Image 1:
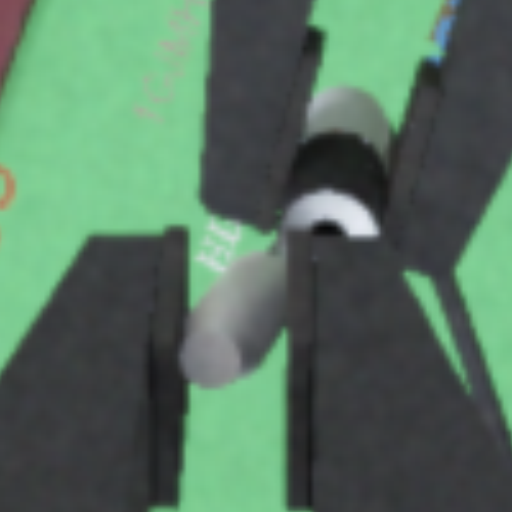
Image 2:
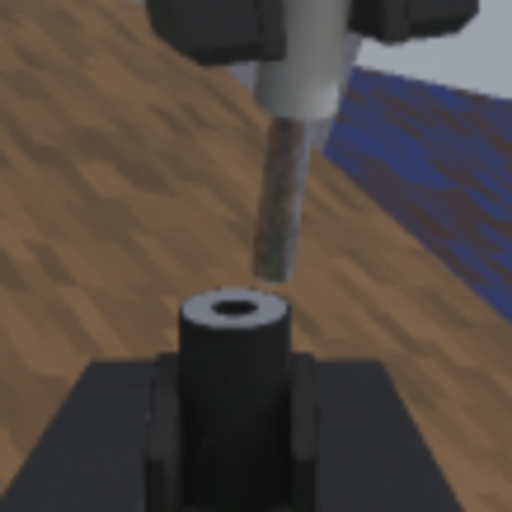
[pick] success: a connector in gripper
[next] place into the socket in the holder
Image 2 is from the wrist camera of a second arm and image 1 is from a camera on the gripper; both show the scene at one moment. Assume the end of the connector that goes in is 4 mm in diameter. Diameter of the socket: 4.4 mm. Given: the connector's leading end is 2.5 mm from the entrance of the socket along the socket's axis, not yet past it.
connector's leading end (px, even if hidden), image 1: (290, 250)
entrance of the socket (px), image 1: (327, 239)
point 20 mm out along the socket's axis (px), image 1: (315, 316)
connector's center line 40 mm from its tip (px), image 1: (213, 354)
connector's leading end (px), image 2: (270, 278)
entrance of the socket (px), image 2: (234, 308)
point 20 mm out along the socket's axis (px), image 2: (233, 103)
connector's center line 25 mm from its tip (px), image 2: (304, 31)
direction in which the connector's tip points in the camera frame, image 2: [-0.12, 0.91, 0.40]
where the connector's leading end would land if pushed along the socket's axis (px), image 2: (270, 303)
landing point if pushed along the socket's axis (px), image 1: (292, 241)

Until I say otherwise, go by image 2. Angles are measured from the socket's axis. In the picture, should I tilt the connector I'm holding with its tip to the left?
No

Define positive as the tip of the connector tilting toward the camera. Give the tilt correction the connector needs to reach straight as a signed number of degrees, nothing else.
7

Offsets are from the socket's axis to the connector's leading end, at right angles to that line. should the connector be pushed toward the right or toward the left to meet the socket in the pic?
toward the left

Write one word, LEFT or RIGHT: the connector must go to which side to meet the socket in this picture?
LEFT

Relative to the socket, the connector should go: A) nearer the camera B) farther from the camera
A

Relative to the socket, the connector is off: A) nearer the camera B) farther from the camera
B
